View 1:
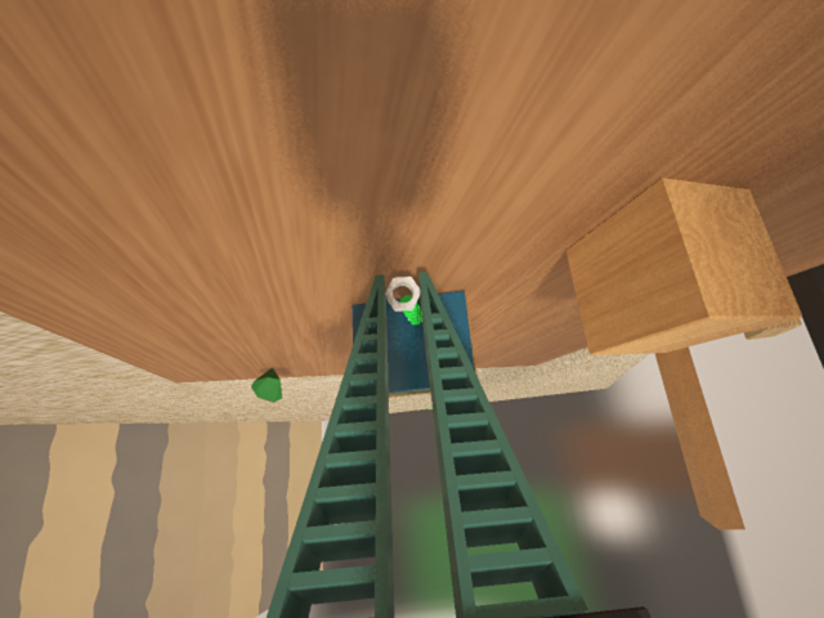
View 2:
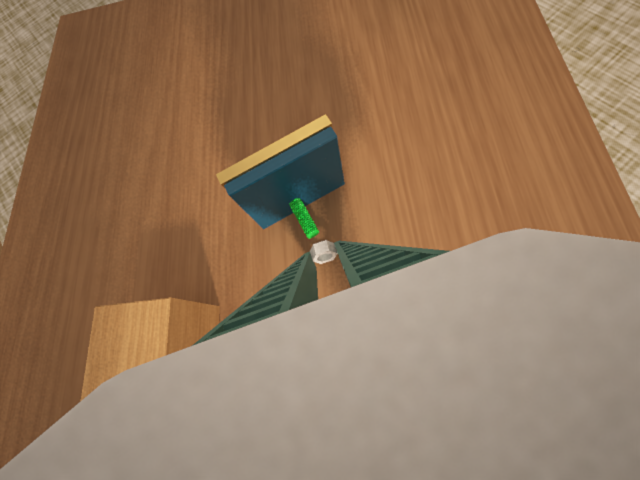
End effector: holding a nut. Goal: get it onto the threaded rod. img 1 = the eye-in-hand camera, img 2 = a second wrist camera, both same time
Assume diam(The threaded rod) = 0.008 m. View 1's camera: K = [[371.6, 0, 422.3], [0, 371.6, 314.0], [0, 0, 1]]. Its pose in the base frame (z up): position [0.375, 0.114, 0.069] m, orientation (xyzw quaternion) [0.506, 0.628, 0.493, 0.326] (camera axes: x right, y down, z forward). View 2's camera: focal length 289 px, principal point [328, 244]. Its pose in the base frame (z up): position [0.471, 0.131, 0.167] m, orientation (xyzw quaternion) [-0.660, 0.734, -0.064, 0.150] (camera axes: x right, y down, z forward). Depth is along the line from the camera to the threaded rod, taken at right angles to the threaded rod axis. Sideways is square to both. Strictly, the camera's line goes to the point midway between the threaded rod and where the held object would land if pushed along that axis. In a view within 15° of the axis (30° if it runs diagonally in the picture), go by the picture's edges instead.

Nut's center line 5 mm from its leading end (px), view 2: [324, 254]
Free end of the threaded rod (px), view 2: [313, 234]
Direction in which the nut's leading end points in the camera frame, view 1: [-0.10, 0.14, 0.99]
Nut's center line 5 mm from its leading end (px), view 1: [403, 293]
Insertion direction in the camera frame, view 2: [-0.47, -0.82, 0.32]
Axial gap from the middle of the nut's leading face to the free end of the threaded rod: 9.0 mm
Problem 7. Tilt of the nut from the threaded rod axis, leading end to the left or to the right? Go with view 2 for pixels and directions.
Right
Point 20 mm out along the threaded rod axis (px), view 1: [399, 286]
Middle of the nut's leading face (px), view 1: [402, 295]
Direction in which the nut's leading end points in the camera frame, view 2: [-0.24, -0.84, 0.48]
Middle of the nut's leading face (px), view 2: [322, 246]
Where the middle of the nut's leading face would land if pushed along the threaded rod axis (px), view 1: [406, 302]
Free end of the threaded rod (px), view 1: [408, 302]
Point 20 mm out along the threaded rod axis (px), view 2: [329, 264]
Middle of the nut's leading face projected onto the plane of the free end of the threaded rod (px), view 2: [314, 234]
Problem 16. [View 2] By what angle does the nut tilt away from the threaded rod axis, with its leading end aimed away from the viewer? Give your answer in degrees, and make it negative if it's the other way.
10
